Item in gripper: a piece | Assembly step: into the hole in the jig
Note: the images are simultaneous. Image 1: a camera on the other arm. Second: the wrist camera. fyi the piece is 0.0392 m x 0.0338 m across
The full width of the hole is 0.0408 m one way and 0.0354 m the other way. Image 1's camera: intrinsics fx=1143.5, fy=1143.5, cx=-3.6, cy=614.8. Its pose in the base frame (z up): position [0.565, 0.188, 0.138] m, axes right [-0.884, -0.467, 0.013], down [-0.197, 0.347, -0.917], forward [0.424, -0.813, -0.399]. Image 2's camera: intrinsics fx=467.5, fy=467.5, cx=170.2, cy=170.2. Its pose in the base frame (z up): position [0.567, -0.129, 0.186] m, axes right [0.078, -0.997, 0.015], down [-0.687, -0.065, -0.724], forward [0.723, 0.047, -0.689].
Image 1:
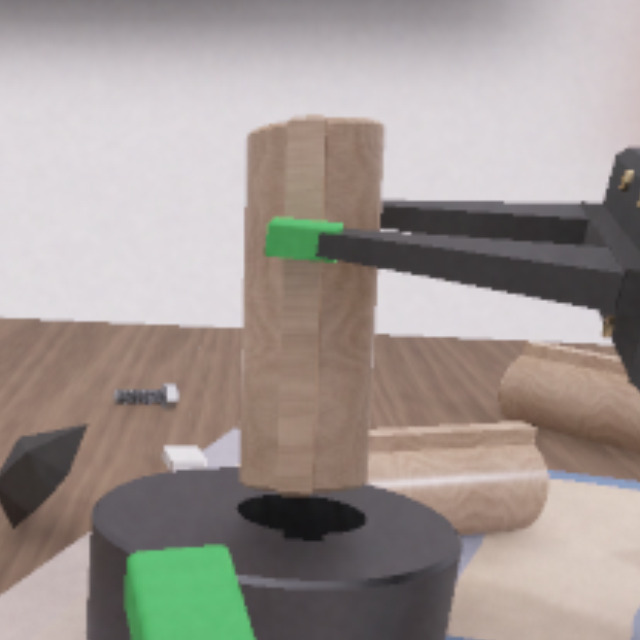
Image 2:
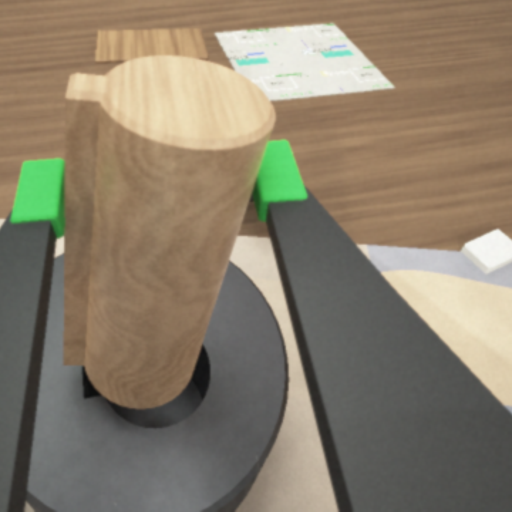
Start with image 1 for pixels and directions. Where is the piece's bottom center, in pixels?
(302,484)
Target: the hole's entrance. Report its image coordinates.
(301,513)
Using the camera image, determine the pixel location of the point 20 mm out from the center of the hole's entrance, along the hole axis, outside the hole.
(310,443)
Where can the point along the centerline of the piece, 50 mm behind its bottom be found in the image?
(309,294)
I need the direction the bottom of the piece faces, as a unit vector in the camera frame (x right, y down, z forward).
[0.03, 0.97, 0.25]
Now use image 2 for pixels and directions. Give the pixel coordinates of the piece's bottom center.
(139,354)
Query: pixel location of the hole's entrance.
(155,368)
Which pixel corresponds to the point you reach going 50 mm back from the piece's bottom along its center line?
(160,241)
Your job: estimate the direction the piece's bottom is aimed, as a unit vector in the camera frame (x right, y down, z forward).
[-0.14, 0.78, 0.60]
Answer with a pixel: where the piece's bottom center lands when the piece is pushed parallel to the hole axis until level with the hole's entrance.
(140,368)
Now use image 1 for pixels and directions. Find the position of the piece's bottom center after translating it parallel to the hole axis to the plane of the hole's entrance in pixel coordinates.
(298,518)
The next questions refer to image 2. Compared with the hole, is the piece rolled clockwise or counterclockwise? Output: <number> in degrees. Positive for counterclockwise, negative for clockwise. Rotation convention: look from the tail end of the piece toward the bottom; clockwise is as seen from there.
-8
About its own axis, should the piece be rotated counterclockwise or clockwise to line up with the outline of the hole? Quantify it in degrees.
counterclockwise, 8 degrees
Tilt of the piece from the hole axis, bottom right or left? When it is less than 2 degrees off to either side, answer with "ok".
left
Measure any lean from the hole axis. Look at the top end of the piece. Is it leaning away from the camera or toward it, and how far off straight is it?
Away from the camera, 5 degrees
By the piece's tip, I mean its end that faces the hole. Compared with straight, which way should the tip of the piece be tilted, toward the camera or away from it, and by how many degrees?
Away from the camera, 5°
